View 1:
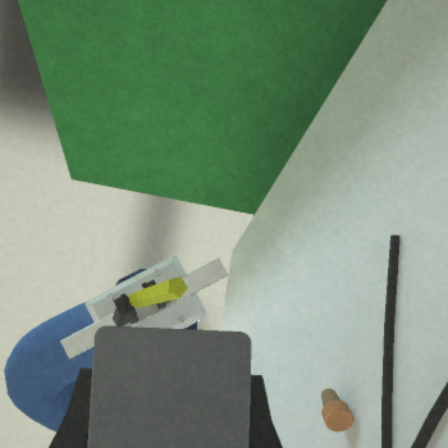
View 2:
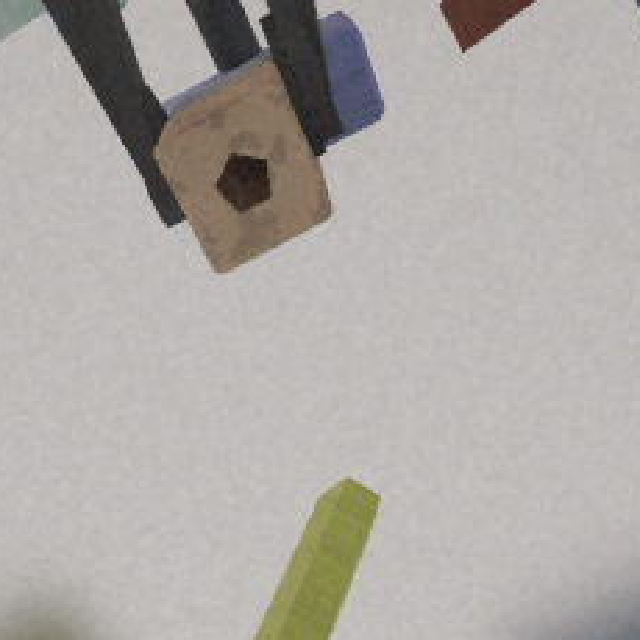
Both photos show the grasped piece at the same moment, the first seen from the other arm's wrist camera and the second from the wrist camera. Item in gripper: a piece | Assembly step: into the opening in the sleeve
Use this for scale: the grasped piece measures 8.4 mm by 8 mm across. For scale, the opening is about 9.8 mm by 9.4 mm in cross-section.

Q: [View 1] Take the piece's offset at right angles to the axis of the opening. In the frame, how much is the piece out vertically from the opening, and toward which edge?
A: 31.3 mm, toward the top edge
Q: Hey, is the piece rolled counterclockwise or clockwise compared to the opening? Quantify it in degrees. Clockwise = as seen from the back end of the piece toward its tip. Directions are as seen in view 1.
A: clockwise, 18.7 deg
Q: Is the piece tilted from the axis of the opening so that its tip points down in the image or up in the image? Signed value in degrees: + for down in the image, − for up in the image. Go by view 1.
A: 0.3
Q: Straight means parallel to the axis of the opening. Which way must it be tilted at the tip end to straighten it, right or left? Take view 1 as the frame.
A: left
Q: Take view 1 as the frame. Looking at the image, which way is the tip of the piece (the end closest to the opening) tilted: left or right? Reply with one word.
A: right
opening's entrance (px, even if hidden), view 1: [171, 382]
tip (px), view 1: [177, 286]
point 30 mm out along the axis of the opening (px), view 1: [171, 374]
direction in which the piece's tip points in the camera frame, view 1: [0.35, -0.09, -0.93]
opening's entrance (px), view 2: [244, 182]
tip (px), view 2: [352, 503]
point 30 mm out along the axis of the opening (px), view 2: [242, 223]
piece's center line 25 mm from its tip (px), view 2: [303, 620]
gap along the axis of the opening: 65.6 mm
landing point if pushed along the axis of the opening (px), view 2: [326, 344]
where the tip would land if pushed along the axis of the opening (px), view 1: [180, 257]
